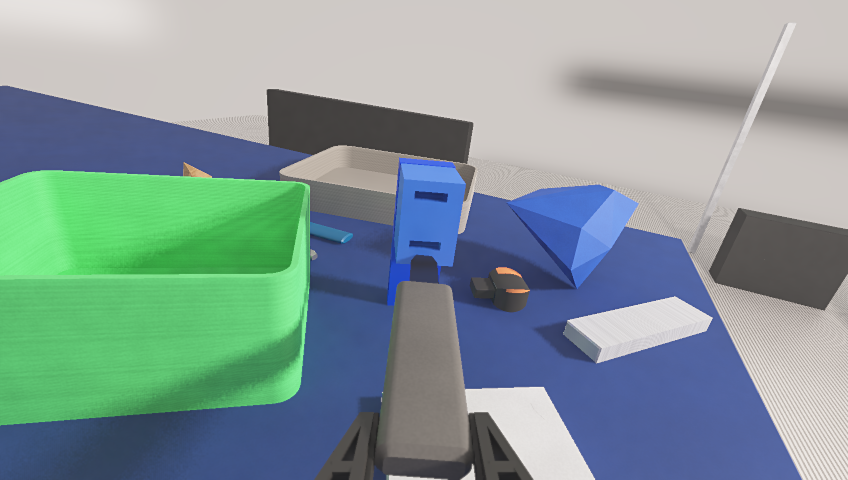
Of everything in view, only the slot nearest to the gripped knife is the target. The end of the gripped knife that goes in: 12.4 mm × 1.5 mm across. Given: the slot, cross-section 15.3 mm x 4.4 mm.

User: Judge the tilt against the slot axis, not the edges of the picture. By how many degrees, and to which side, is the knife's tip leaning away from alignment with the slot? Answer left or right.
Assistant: 5 degrees, right
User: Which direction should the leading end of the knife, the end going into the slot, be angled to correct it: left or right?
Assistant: left
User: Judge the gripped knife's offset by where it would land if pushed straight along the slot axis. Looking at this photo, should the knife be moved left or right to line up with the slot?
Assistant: It should be moved right.
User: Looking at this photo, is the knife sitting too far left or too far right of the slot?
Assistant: It's sitting too far left.
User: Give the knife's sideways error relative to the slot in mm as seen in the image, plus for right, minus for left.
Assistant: -2 mm
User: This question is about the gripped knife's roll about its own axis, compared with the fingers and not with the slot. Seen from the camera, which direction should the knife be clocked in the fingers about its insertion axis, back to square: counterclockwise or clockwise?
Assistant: counterclockwise
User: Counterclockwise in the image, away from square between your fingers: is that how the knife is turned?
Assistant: No
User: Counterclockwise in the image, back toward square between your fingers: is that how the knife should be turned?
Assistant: Yes
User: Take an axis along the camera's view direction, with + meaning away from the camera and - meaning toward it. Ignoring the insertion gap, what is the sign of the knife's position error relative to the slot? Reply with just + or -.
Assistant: +
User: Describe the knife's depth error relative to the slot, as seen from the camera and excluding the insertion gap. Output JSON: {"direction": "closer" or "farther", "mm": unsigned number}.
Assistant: {"direction": "farther", "mm": 5}
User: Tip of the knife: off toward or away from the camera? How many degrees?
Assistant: Away, 4°
